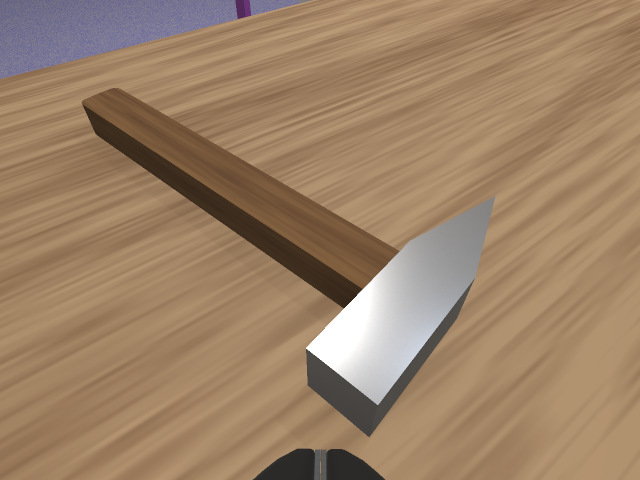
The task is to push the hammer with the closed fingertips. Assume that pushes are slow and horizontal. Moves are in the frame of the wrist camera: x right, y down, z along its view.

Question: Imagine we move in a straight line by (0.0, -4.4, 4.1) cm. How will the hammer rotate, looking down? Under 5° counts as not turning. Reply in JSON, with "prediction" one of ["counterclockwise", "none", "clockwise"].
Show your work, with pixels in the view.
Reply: The push goes from (320, 464) to (319, 296).
In the view, it goes mostly up.
The center of mass is at (380, 289). Projected to the push's height, it's at (379, 294).
The push's line passes left of the center of mass.
Pushing up, left of the center of mass, turns it clockwise.
Answer: {"prediction": "clockwise"}

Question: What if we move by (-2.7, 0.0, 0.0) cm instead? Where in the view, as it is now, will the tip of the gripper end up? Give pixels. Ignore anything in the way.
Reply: (229, 464)
